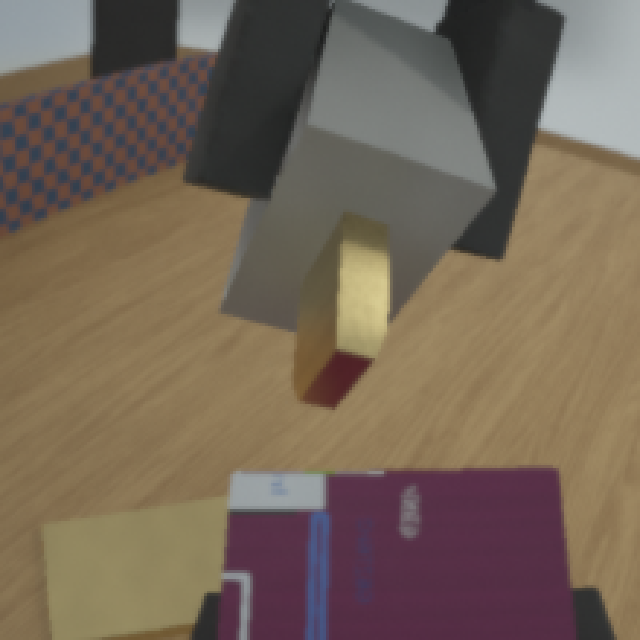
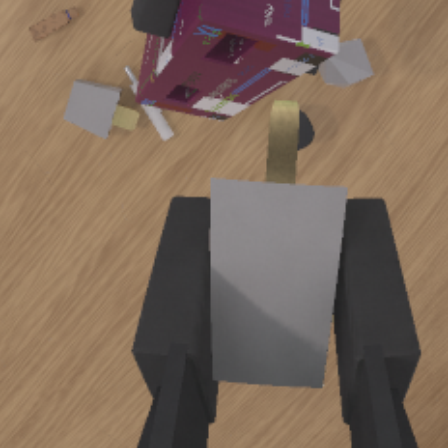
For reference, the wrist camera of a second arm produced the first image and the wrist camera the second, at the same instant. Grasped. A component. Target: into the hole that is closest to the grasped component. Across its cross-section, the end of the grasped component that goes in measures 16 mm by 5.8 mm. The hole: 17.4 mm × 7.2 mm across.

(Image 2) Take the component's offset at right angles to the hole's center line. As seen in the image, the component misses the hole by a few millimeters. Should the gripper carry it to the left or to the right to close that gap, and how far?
To the left, 13.7 mm

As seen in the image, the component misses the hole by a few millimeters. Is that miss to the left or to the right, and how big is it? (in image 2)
To the right, 13.7 mm

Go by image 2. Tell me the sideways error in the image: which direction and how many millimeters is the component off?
Right, 13.7 mm

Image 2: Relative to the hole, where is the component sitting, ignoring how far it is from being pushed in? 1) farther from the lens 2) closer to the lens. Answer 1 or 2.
2

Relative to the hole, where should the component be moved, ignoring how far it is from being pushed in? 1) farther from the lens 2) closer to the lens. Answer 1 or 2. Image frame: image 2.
1
